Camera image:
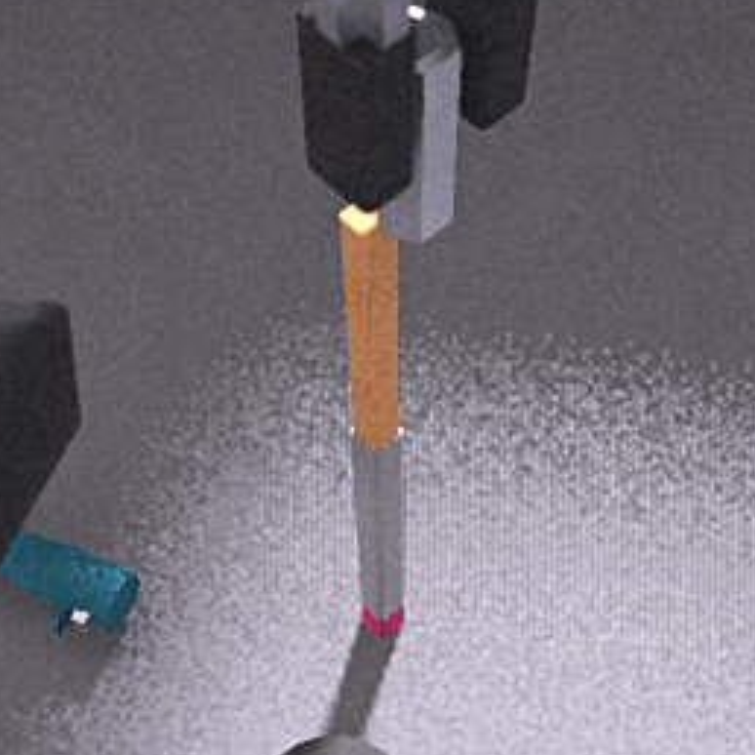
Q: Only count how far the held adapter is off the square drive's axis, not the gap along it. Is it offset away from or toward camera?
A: Toward
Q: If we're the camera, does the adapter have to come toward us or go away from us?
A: away from us
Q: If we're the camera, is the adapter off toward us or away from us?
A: toward us
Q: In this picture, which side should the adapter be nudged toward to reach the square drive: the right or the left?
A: It should be nudged toward the left.
